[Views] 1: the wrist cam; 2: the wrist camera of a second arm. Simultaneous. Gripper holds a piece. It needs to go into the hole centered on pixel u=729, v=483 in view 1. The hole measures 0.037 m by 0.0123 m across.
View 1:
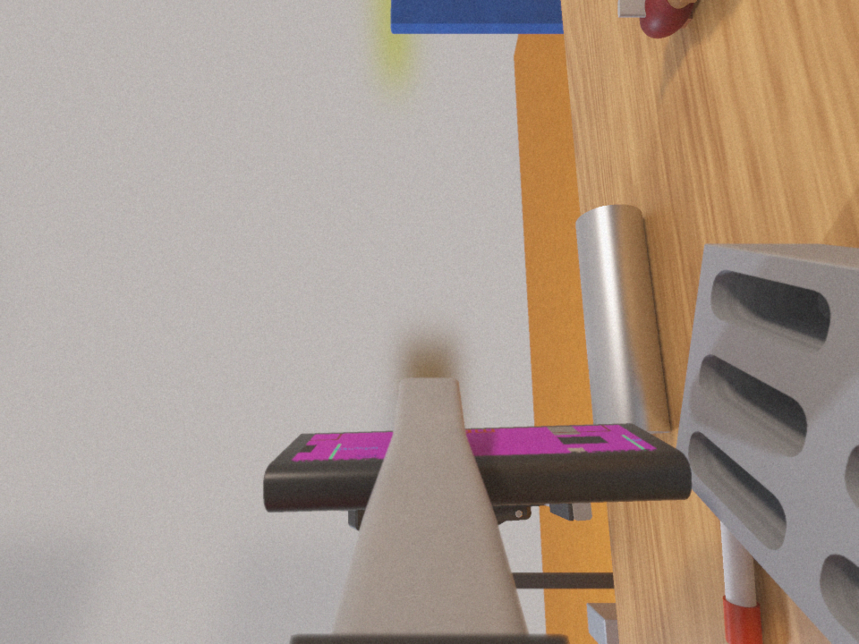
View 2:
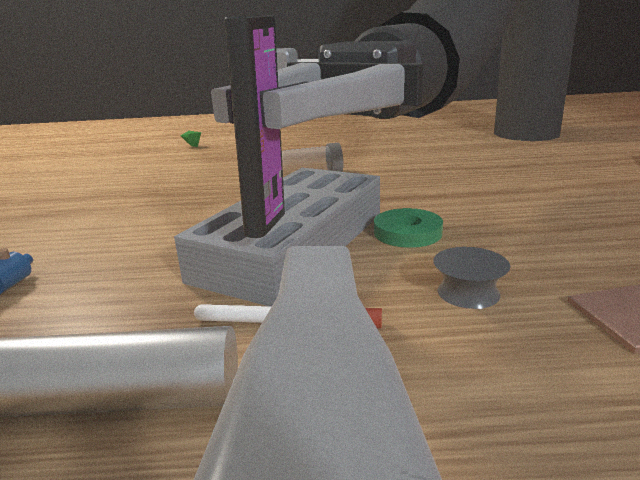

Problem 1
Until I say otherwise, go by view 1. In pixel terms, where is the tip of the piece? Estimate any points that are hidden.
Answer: x=655, y=457
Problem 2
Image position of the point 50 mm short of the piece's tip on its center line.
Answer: x=468, y=462
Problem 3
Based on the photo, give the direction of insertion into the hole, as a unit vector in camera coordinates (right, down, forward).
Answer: [1.00, 0.00, 0.00]
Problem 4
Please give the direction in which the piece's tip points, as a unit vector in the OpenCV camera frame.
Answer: [1.00, -0.03, -0.01]
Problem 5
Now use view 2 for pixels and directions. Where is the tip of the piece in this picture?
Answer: x=265, y=223
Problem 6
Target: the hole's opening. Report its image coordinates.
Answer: x=279, y=234
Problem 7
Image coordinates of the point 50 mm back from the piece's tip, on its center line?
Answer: x=258, y=127
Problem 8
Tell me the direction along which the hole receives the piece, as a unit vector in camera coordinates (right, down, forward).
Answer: [0.05, 0.91, 0.41]
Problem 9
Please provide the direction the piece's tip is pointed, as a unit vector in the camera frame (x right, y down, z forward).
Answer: [0.02, 0.91, 0.42]
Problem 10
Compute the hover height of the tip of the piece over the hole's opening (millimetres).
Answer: 11.6 mm
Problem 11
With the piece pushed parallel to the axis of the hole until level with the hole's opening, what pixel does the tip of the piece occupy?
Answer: x=267, y=244
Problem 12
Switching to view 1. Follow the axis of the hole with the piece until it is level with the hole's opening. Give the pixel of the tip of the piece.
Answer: x=699, y=457
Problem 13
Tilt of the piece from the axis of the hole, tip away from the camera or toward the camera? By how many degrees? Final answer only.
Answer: Toward, 0.8°
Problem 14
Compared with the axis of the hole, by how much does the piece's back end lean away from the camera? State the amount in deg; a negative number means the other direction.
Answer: 0.8
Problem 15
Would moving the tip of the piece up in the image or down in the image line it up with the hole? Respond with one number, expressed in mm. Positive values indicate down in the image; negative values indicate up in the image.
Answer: 6.3
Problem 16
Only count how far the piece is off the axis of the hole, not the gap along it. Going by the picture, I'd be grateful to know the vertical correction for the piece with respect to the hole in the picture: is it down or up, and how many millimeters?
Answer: Down, 6.3 mm
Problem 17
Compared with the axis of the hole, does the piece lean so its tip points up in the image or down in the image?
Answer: Up
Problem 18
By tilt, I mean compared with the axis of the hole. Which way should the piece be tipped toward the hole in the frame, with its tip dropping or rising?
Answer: dropping
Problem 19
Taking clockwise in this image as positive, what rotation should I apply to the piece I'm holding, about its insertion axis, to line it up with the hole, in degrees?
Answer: +12.6°
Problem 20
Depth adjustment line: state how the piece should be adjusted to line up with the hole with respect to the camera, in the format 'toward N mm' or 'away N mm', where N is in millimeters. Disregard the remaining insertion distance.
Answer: toward 11.6 mm
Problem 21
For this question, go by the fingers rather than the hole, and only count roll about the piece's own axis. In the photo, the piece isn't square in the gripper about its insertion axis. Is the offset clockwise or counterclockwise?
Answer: Counterclockwise
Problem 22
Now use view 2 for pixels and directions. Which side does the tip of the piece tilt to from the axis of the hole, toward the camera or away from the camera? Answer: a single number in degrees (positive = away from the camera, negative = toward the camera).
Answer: 1.0
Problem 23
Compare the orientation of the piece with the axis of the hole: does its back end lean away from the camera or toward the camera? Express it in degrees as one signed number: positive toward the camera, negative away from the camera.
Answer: 1.0
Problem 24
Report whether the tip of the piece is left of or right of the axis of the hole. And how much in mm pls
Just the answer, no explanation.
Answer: Left, 7.1 mm
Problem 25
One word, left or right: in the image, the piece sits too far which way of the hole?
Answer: left
